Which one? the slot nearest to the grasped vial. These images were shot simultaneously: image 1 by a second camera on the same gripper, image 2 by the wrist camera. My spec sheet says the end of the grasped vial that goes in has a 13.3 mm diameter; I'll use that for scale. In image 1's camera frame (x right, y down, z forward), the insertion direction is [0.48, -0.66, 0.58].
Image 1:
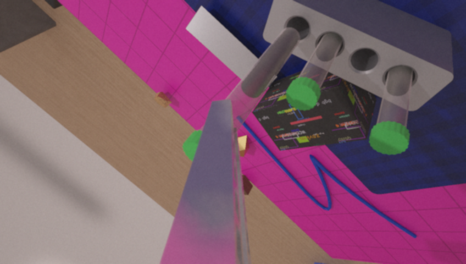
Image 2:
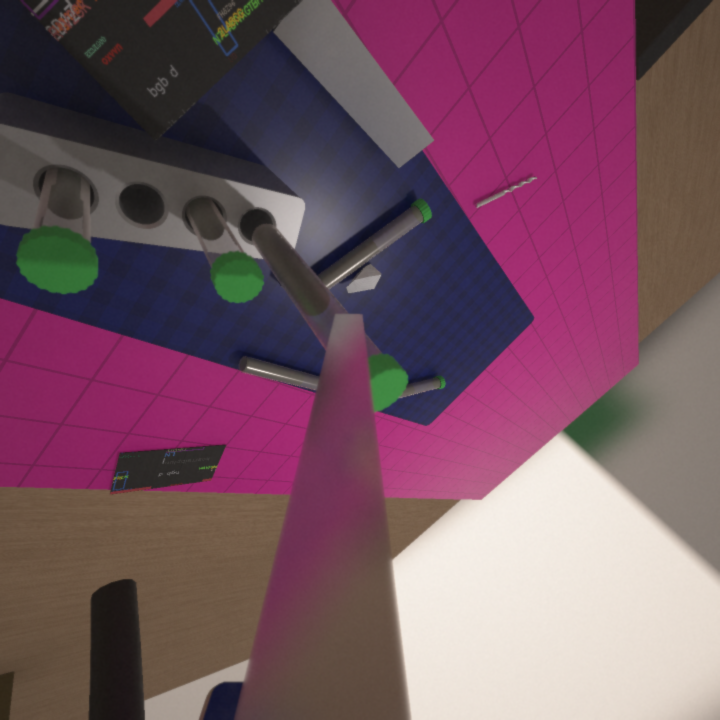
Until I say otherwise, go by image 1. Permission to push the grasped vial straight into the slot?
Yes. It's lined up and straight, so slide it straight in.
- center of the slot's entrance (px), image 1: [297, 29]
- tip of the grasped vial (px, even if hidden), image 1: [290, 37]
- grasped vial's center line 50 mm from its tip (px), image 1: [257, 80]
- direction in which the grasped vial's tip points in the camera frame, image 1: [0.48, -0.67, 0.57]
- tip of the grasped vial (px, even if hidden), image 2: [265, 237]
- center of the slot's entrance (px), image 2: [257, 227]
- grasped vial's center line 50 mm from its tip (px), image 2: [307, 291]
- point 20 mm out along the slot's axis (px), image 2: [270, 244]
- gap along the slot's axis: 11.5 mm
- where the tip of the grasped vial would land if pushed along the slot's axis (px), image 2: [258, 227]
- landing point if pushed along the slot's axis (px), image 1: [296, 29]
